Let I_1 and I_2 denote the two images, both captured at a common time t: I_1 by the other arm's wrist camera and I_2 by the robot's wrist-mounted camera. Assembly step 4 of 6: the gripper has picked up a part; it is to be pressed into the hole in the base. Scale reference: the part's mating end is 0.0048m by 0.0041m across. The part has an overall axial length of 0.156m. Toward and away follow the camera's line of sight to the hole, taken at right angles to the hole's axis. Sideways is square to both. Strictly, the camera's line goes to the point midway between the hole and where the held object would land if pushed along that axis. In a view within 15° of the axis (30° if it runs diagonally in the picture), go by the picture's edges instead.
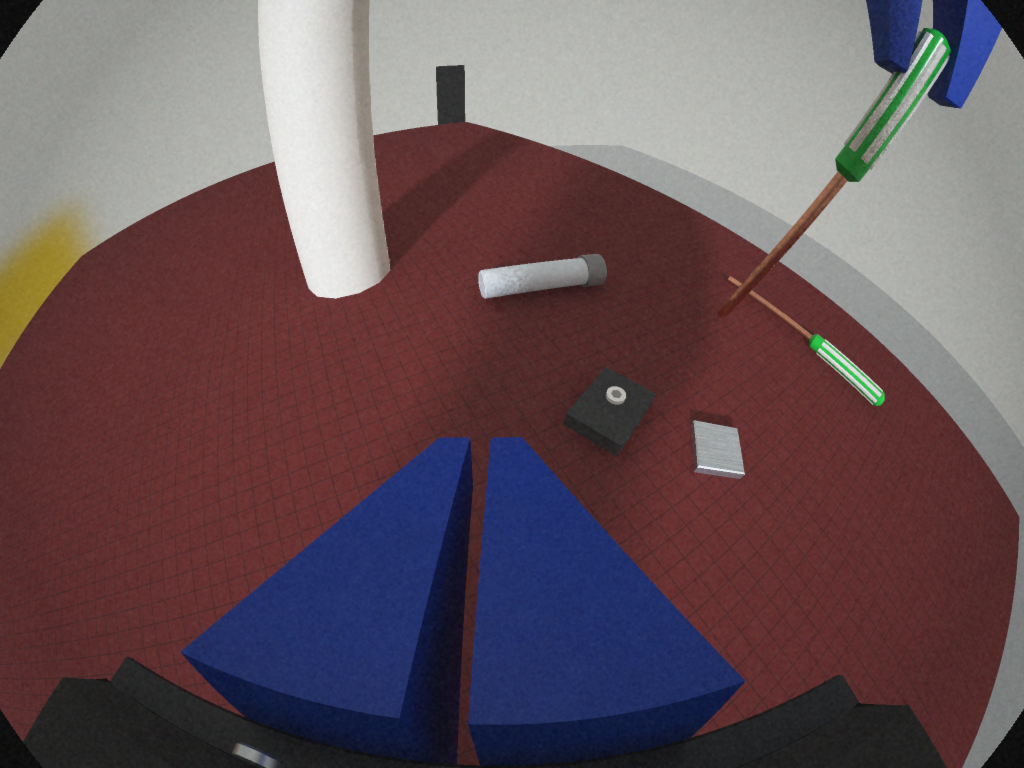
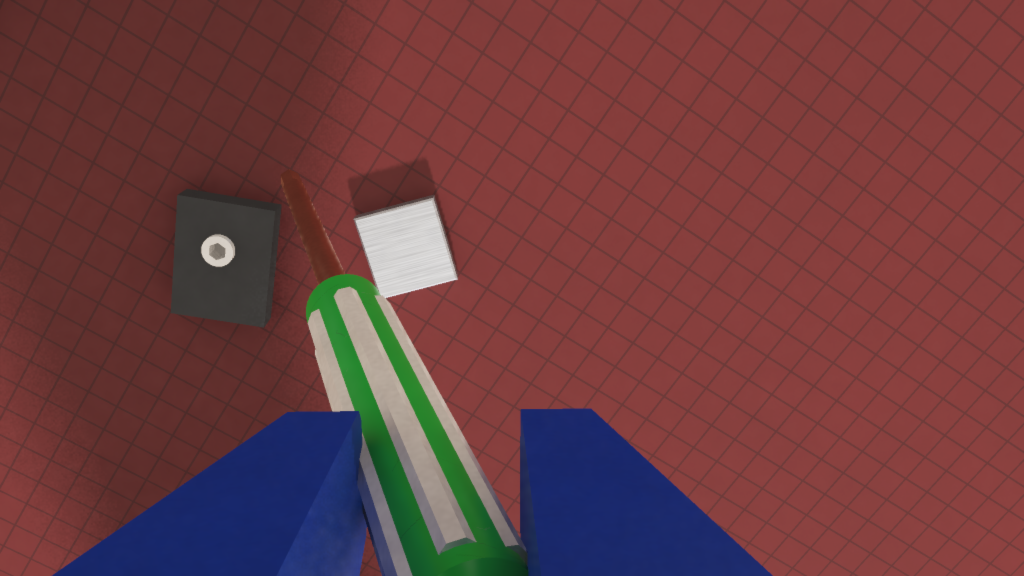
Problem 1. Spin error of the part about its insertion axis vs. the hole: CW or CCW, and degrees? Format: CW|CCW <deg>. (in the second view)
CCW 10.1

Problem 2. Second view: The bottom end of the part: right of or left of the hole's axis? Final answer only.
Right

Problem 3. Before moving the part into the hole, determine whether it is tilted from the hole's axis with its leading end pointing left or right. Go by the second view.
Left

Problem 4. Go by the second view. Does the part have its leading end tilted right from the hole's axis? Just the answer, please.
No

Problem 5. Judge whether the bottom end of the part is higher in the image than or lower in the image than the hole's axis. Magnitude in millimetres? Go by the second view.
Higher, 29.9 mm

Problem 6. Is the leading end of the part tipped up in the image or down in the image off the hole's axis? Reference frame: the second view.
Up

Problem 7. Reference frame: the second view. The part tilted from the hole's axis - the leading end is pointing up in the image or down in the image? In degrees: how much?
Up, 2.8°
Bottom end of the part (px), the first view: (720, 314)
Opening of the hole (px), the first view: (616, 393)
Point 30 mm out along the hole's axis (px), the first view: (632, 344)
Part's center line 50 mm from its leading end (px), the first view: (793, 234)
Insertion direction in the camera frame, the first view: [-0.03, 0.68, 0.74]
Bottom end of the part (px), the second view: (289, 178)
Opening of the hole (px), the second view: (217, 251)
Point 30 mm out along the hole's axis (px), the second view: (182, 284)
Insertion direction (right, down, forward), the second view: [-0.03, -0.32, 0.95]
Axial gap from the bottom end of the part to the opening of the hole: 40.3 mm
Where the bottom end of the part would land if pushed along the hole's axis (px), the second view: (320, 149)
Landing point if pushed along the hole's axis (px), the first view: (690, 377)

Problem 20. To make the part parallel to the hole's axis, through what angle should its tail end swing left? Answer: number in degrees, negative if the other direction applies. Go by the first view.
17.9

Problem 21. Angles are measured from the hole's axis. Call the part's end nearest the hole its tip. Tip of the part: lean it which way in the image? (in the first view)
Right
